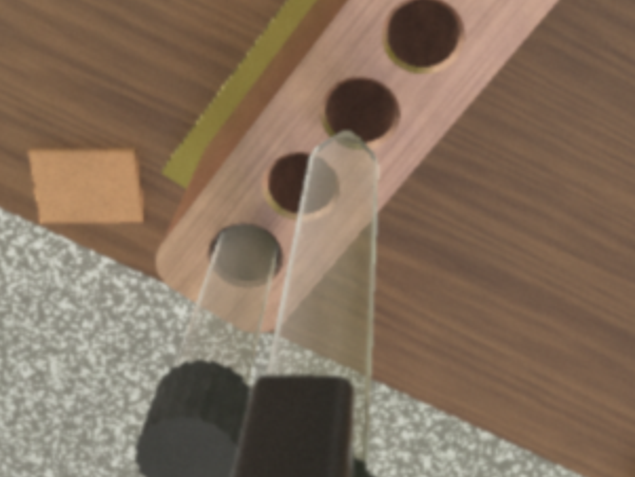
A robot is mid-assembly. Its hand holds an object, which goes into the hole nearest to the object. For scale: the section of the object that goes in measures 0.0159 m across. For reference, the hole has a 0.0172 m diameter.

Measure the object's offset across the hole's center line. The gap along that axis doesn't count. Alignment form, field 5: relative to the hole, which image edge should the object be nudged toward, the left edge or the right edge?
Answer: Right edge
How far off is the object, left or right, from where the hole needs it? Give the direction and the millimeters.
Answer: 2.6 mm left
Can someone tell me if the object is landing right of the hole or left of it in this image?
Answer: It's landing left of it.
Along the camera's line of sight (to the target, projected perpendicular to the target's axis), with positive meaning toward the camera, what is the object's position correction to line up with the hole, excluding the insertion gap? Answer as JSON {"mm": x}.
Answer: {"mm": 6.2}
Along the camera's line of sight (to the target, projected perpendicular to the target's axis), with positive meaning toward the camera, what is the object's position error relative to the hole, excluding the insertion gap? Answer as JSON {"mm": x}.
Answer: {"mm": -6.2}
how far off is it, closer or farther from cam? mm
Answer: farther, 6.2 mm
